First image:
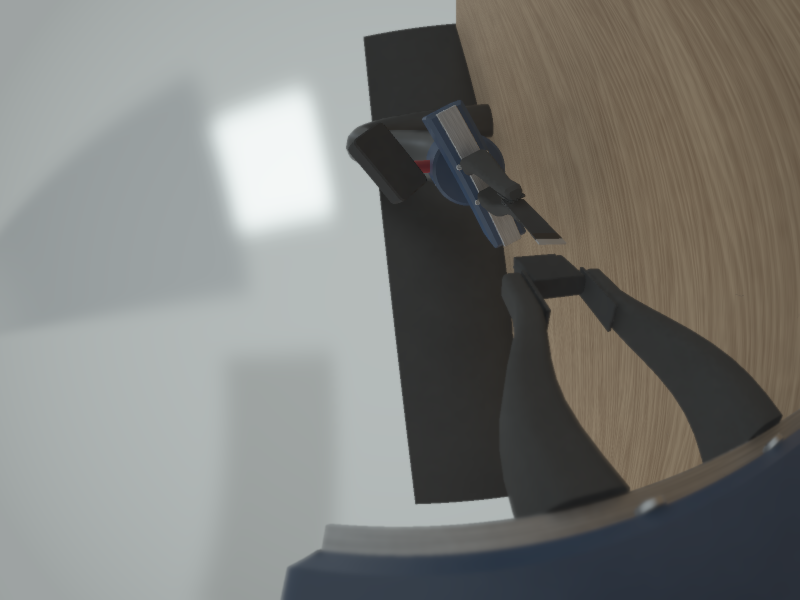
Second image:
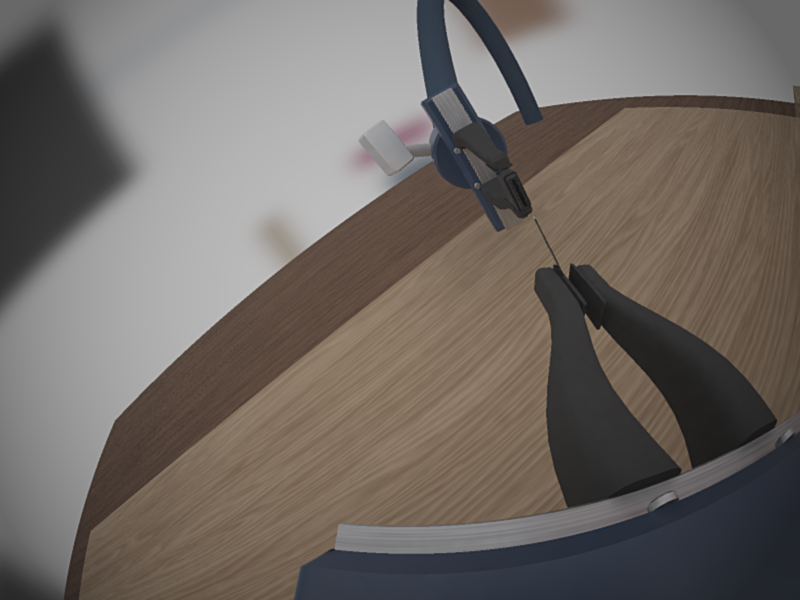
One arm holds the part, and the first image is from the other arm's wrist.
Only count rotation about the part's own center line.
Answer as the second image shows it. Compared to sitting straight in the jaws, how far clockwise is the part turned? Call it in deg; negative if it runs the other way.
-28

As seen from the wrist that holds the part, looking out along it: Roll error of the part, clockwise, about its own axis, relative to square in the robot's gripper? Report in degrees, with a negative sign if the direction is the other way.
-28

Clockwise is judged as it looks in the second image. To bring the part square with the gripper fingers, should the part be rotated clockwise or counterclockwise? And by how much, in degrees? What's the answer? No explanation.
clockwise, 28 degrees
